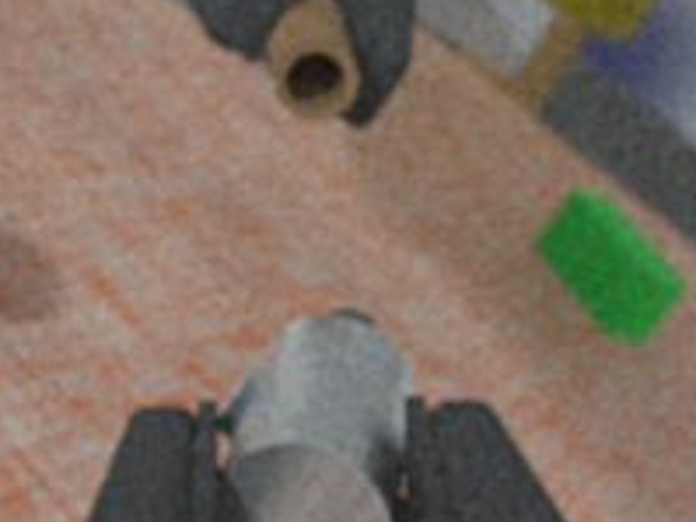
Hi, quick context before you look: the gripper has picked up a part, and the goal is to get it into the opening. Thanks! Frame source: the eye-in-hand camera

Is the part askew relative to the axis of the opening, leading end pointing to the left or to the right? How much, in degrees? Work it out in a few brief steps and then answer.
Leading end at (348,336)
20 mm back along its center line: (319,450)
If it were straight, that would be at (366,452)
The difference has a component of 46.7 px to the left
At about 12.49 px/mm, that's 46.7 / 12.49 = 3.7 mm
Its rear end leans asin(3.7 / 20) = 11° that way, so its leading end points to the right
Answer: right, 11 degrees

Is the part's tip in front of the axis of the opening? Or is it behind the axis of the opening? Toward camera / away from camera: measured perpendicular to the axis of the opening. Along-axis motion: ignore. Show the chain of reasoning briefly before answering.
Leading end at (348,336), opening at (315,80)
Gap along the axis ≈ 19.0 mm
Pushed straight in, it lands at (336,252)
Its miss has a component of 173.1 px away from the viewer
Scale that way ≈ 9.05 px/mm
Offset = 173.1 / 9.05 = 19.1 mm
Answer: behind

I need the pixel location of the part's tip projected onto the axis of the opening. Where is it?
(326,141)
